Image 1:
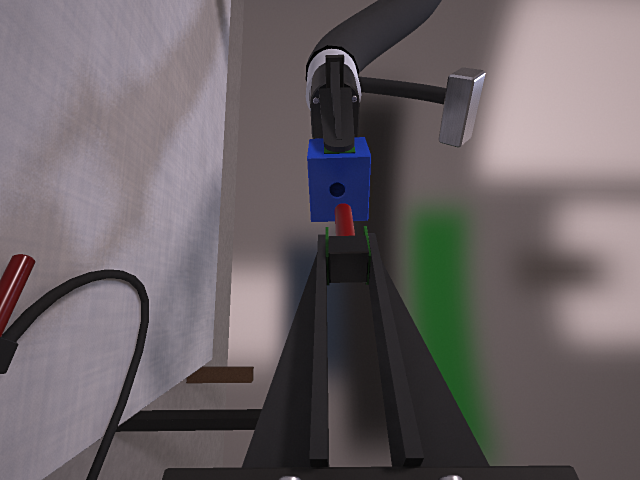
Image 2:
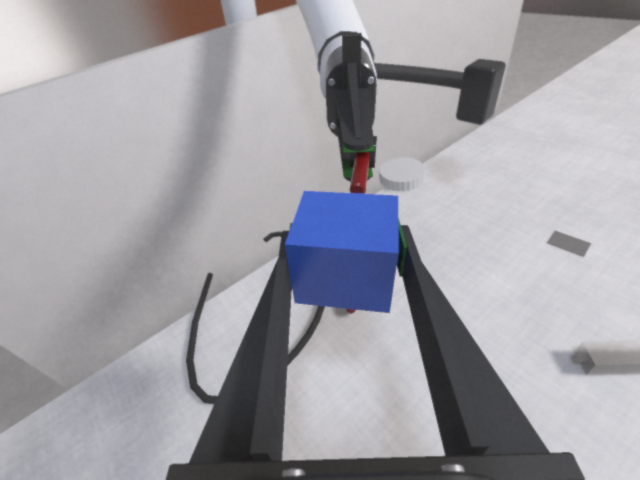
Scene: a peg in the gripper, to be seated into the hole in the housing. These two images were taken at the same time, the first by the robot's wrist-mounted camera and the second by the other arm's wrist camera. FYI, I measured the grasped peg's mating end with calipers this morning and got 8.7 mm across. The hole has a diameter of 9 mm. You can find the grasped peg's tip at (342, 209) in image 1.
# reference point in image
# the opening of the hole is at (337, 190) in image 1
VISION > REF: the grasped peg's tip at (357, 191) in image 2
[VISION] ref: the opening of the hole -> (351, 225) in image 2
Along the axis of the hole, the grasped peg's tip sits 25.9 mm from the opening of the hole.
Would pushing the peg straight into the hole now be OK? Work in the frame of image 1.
Not yet. Move the peg 2 mm left and 1 mm away from the camera. Then slide it straight in.
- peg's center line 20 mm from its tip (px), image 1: (344, 229)
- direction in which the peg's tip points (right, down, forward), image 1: [0.01, -0.54, 0.84]
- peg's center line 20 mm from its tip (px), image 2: (360, 171)
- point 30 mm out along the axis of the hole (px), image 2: (356, 189)
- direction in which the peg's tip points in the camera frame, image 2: [-0.16, 0.67, -0.73]
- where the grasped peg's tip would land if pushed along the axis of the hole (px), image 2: (352, 222)
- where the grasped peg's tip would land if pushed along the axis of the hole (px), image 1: (340, 188)
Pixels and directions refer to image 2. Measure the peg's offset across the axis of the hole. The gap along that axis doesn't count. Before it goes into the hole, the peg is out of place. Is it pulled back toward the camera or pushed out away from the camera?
Pulled back
